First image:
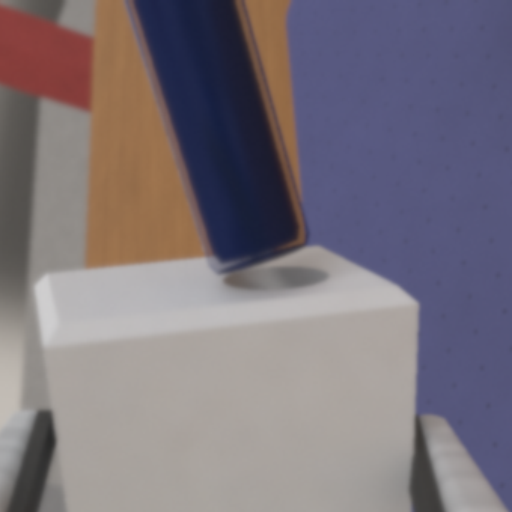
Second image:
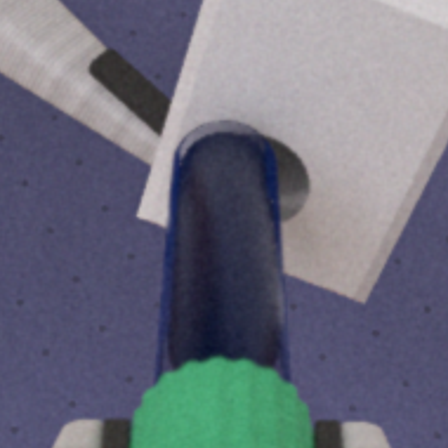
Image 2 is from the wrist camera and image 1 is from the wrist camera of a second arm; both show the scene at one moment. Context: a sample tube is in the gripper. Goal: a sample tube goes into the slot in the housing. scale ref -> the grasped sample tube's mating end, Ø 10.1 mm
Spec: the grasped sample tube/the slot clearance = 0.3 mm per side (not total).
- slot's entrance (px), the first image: (275, 277)
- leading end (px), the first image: (261, 259)
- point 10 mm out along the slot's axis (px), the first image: (272, 174)
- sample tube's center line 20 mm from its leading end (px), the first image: (196, 40)
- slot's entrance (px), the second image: (255, 180)
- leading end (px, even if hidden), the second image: (224, 166)
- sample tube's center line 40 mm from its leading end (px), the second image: (222, 412)
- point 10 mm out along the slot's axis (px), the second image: (233, 243)
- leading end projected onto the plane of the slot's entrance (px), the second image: (230, 150)
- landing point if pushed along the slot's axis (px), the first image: (262, 286)
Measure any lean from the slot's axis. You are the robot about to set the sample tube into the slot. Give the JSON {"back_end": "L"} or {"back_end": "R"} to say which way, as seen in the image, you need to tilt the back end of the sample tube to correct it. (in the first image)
{"back_end": "R"}
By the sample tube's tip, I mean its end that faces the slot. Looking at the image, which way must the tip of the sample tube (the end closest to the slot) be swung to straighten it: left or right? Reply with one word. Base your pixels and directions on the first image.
left
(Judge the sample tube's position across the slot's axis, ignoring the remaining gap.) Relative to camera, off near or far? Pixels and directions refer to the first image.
Near
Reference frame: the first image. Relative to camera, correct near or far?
Far
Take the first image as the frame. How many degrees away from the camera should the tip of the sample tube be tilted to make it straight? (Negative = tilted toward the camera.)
5.4°
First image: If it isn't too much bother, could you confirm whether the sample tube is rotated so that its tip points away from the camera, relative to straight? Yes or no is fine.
No
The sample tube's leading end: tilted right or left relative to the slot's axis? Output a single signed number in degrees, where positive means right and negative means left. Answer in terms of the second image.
-9.1
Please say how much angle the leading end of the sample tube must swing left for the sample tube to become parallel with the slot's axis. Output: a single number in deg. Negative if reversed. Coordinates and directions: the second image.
-9.1
